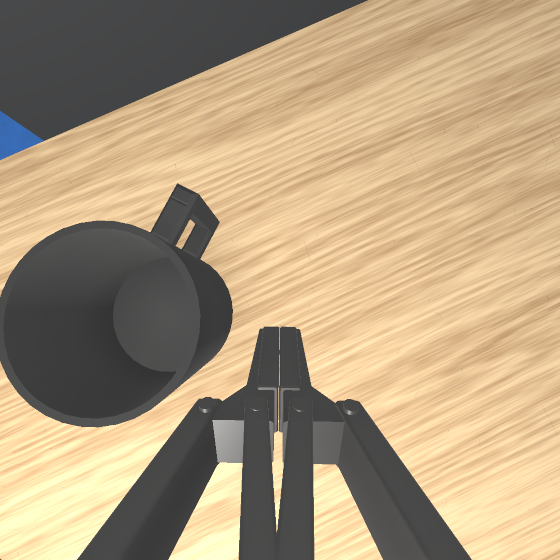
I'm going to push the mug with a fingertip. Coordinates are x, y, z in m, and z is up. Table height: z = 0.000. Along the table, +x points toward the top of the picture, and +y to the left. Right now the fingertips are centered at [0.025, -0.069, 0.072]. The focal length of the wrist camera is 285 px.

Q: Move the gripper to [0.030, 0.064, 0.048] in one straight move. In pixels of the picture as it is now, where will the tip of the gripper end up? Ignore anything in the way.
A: [33, 331]

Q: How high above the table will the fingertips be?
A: 0.048 m

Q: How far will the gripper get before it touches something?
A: About 0.025 m
